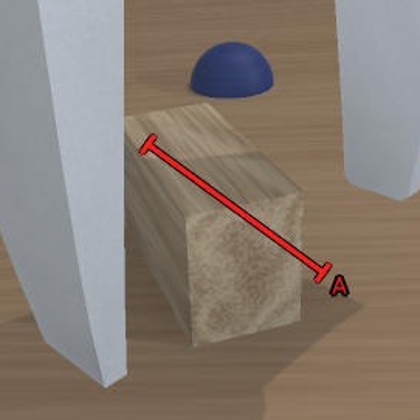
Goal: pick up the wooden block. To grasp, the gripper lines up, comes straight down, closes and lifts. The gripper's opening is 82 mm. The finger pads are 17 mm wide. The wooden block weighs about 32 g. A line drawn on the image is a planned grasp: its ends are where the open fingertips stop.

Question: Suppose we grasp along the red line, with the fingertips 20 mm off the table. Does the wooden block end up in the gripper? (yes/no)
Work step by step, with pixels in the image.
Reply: Open fingertips: (147, 144) and (322, 272)
Way in: clear.
The fingers overlap it by 14 mm from their tips.
Width at the pads: 62 mm
Once gripped, the pads press on it about 5° from head-on.
Weight: about 32 g
Center of mass: (200, 211), 6 mm horizontally from the middle of where it's gripped
The pads can hold that.
Answer: yes
